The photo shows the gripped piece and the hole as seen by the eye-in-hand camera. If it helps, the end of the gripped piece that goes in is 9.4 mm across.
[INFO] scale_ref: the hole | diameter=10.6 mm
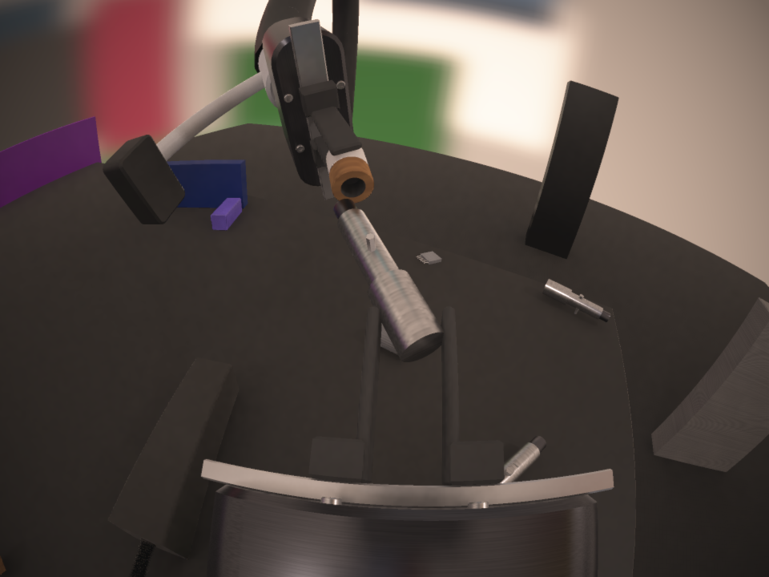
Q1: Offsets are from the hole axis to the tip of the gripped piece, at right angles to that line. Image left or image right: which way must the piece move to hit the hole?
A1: Image right

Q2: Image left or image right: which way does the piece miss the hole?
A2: Image left

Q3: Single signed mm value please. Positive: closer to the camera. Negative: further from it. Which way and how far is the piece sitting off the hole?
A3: -8.0

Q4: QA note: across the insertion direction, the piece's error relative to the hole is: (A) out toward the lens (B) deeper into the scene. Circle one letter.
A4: B

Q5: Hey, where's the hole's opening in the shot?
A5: (353, 187)

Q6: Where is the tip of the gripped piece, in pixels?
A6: (343, 207)

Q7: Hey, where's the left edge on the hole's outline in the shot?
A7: (340, 190)

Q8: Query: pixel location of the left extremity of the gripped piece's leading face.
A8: (334, 210)

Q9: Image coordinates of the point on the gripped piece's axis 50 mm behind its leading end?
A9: (393, 294)

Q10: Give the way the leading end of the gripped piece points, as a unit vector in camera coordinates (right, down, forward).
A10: [-0.41, -0.74, 0.54]

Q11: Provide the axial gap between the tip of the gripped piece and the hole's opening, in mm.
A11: 1.4 mm

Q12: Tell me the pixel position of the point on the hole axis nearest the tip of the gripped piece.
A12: (353, 189)

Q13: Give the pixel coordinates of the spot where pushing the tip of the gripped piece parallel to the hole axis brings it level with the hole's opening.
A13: (343, 204)

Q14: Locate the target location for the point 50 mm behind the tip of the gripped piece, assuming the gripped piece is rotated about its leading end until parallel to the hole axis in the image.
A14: (365, 304)
